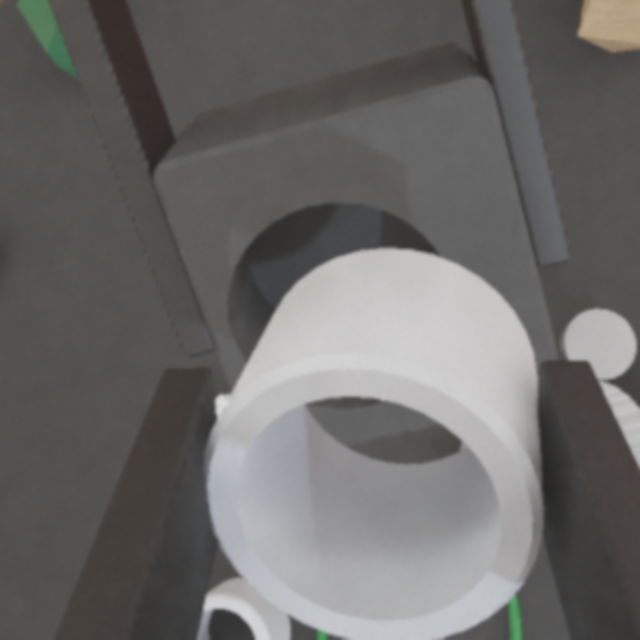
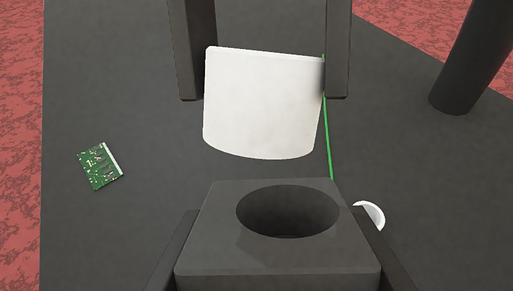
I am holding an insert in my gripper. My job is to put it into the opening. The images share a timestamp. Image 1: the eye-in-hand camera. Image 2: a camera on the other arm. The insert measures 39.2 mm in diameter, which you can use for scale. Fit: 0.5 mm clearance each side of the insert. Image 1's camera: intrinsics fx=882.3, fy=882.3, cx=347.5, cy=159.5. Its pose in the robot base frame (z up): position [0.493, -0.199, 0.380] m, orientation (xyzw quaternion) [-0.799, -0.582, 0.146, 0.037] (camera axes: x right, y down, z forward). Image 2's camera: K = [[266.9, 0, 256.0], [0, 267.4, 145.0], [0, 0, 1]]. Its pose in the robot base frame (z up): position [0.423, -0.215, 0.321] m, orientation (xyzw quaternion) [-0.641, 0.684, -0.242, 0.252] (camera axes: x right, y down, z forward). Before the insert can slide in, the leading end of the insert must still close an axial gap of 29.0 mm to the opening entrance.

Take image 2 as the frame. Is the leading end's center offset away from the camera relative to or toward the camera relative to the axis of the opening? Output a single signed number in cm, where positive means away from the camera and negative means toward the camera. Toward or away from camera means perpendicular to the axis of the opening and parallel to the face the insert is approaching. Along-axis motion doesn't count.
-0.19

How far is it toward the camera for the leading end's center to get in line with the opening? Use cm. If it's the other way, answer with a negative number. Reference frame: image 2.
-0.19

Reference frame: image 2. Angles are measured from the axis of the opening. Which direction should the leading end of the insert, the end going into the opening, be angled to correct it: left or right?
right

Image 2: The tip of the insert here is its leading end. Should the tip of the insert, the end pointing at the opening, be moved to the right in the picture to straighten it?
Yes

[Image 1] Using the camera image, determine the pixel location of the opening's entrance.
(341, 309)

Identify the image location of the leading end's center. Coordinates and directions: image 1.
(396, 374)

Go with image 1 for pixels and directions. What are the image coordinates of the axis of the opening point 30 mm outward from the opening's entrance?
(336, 405)

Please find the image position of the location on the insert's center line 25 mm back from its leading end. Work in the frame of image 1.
(371, 488)

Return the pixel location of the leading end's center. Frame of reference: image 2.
(258, 138)

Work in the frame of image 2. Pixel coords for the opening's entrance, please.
(286, 206)

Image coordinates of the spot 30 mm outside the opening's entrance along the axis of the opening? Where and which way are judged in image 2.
(284, 133)

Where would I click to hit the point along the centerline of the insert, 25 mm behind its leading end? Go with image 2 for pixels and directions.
(266, 65)

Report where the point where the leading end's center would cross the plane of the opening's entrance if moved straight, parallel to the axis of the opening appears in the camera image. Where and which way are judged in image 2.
(262, 209)

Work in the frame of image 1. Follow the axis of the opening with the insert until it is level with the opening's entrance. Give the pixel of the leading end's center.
(390, 286)

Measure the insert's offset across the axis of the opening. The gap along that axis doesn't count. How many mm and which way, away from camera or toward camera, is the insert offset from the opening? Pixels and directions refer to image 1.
4.4 mm toward the camera.
